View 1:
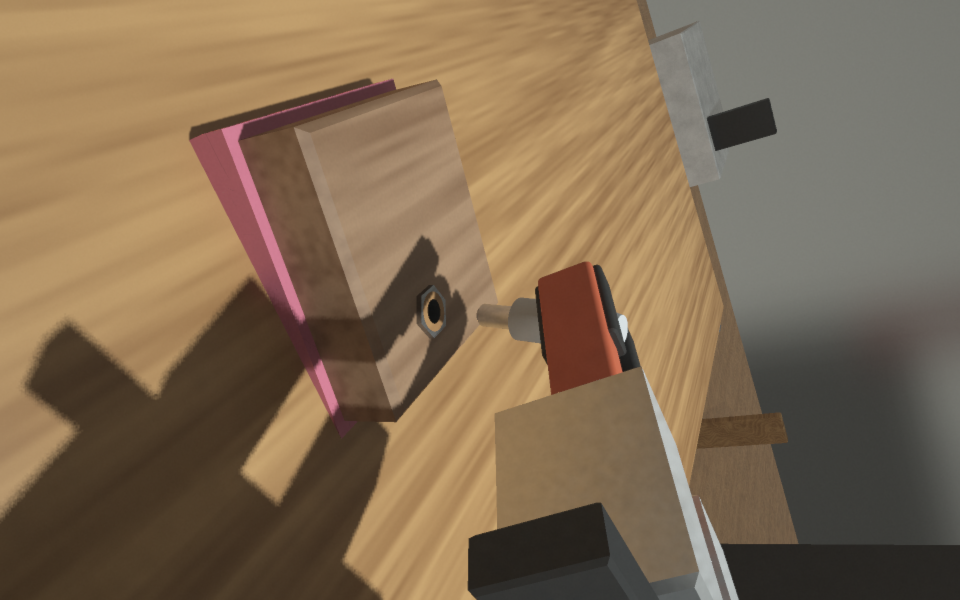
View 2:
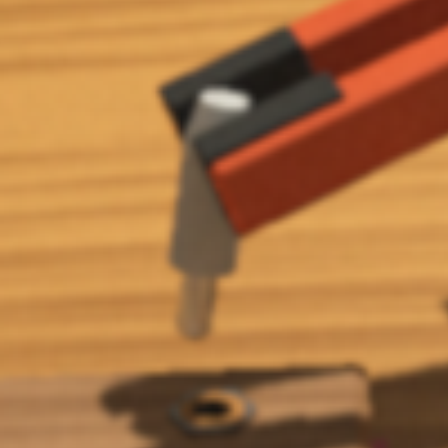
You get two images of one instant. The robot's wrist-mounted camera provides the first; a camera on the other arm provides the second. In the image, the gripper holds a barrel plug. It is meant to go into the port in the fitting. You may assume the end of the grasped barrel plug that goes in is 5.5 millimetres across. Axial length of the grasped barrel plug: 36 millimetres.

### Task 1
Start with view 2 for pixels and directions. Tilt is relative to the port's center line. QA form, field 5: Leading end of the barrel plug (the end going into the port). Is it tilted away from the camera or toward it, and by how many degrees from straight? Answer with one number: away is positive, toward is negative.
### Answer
-3°
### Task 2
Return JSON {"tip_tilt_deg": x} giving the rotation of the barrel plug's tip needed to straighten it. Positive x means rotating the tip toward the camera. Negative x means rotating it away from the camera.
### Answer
{"tip_tilt_deg": -3}
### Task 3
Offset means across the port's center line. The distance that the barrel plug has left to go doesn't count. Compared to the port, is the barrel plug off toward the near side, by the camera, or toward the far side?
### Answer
Toward the far side, 3 mm.
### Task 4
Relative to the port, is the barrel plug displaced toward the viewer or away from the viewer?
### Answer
Away from the viewer
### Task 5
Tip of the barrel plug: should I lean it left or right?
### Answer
Right.
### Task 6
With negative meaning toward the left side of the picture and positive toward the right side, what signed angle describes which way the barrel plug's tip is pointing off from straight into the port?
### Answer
-11°
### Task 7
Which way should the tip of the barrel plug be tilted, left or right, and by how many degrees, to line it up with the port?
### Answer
Right, 11 degrees
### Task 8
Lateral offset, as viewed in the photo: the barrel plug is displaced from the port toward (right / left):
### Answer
Left
